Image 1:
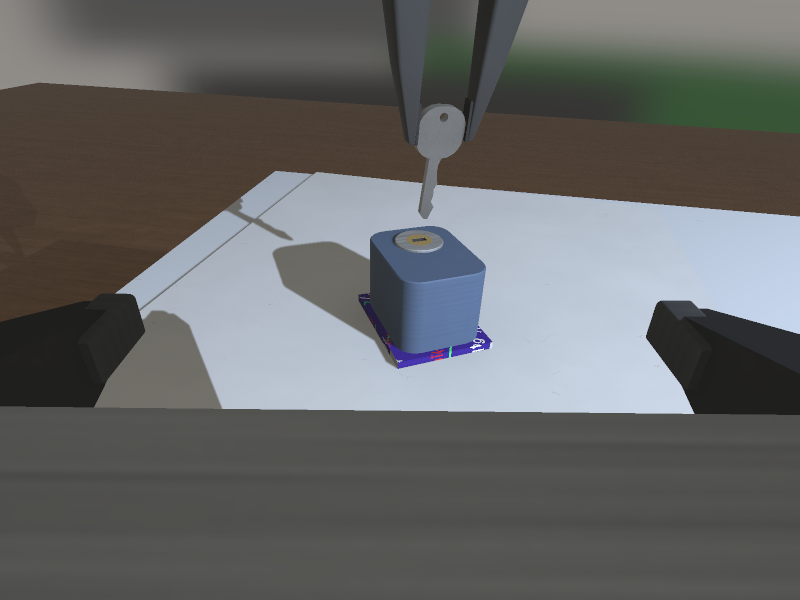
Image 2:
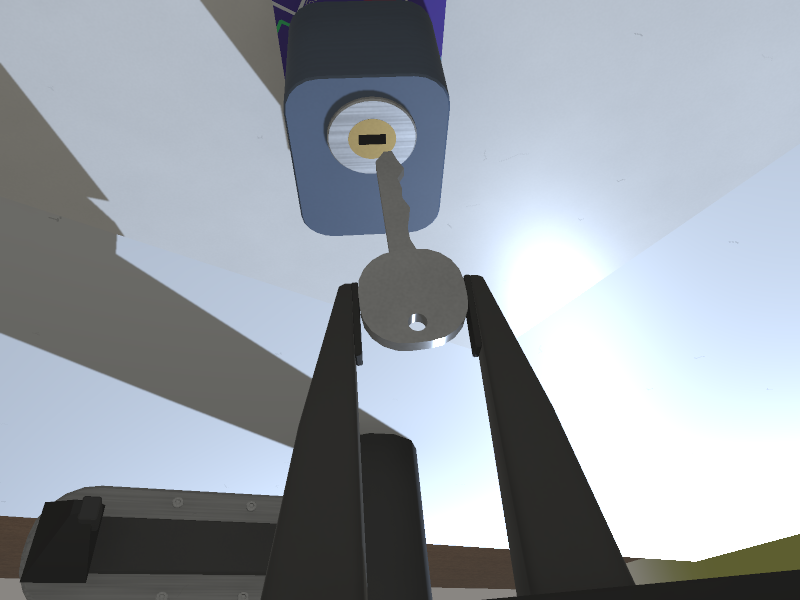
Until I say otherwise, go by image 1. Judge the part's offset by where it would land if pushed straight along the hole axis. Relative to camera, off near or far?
Far
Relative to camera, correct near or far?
Near
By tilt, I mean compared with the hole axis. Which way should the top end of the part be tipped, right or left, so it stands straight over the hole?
It should be tipped left.
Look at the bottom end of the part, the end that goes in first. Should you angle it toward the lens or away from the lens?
toward
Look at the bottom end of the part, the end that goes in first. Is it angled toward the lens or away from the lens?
away
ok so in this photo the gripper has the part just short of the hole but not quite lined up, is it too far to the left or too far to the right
too far to the right
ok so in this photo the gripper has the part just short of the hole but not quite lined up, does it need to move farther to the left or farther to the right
farther to the left
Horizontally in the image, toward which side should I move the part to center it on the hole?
The left.
